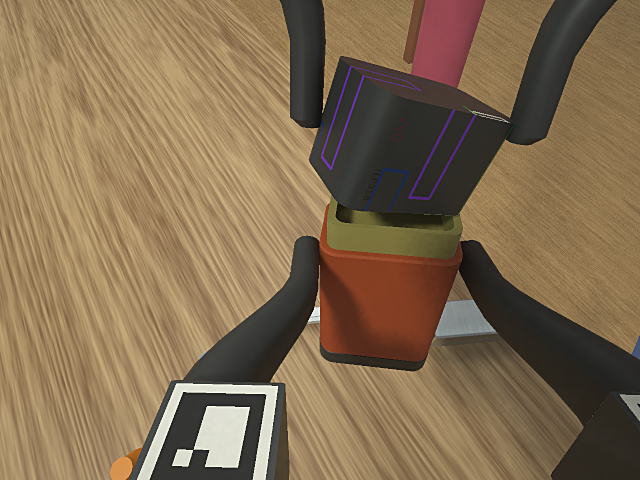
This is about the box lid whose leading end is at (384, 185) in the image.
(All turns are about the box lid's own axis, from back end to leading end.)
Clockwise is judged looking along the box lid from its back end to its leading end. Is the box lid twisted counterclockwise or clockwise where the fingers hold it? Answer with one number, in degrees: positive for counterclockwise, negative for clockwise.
29
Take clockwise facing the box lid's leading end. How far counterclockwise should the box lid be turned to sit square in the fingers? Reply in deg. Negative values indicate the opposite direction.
29
